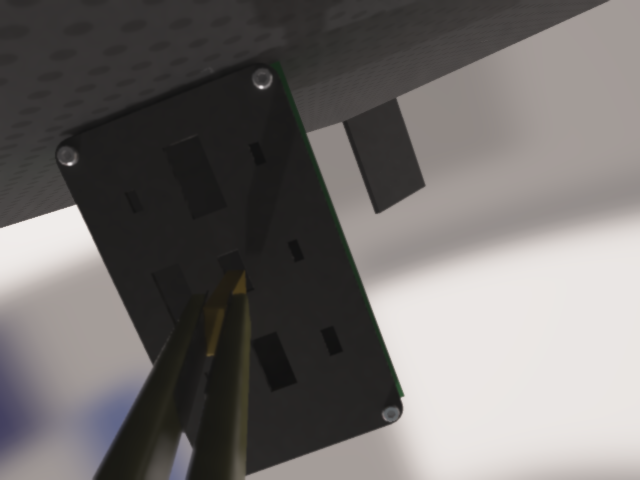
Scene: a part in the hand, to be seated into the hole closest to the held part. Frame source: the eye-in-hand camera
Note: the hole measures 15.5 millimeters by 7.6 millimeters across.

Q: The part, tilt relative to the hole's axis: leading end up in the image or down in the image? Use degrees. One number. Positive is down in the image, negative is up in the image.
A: -2
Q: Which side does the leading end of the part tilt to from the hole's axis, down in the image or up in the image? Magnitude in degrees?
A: 2° up
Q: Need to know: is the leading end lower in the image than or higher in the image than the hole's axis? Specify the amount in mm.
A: 4.9 mm lower
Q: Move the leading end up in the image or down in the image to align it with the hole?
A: Up
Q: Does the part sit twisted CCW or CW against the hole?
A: It sits twisted 20° CW.
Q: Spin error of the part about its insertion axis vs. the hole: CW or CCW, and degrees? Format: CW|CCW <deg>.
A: CW 20
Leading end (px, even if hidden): [237, 288]
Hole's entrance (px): [235, 273]
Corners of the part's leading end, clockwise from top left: [229, 271], [243, 270], [245, 306], [231, 306]
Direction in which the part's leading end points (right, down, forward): [-0.02, -0.20, 0.98]
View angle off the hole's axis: 17°
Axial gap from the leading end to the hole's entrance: 2.9 mm
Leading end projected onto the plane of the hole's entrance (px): [238, 286]
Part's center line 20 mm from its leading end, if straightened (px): [226, 306]
